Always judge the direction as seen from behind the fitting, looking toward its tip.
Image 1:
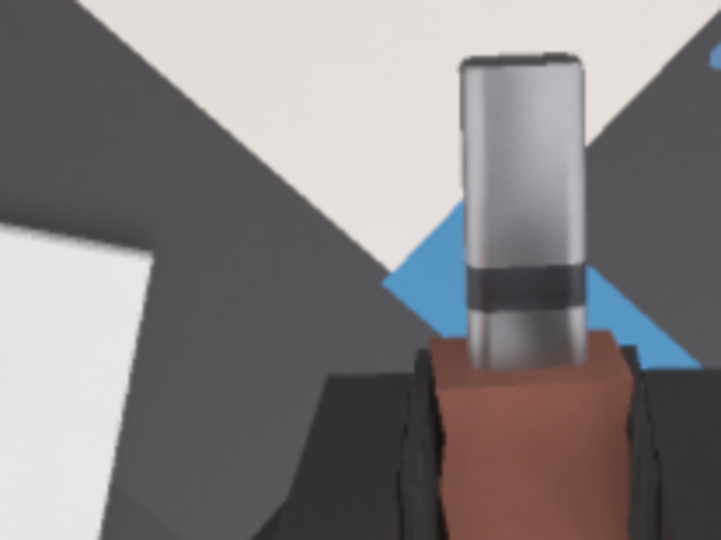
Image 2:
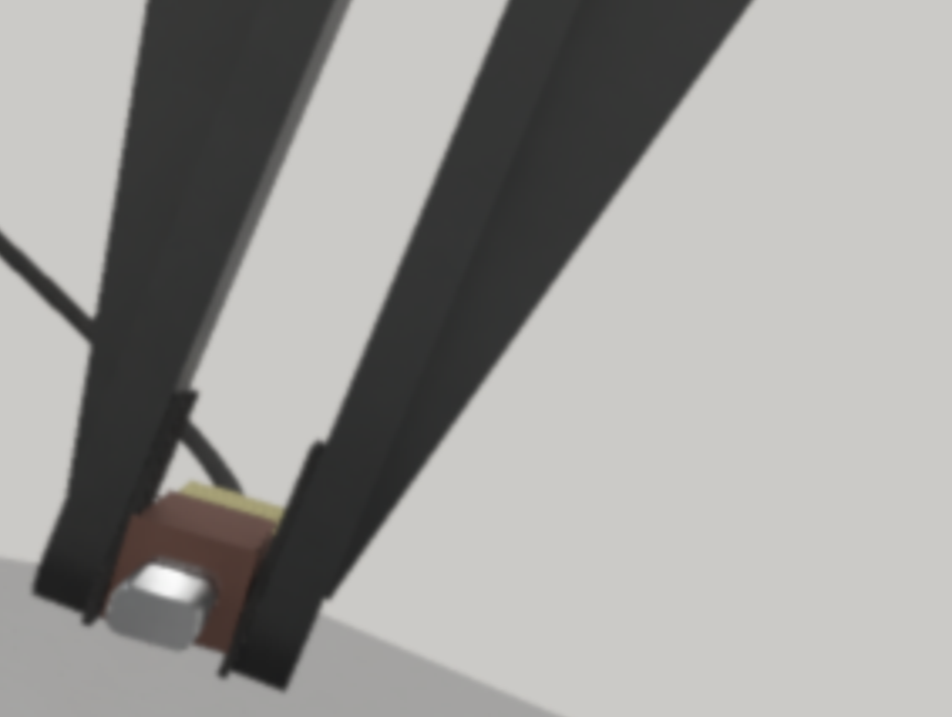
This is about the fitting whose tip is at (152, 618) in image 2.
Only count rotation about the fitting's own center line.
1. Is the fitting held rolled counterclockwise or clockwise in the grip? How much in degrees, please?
5 degrees clockwise
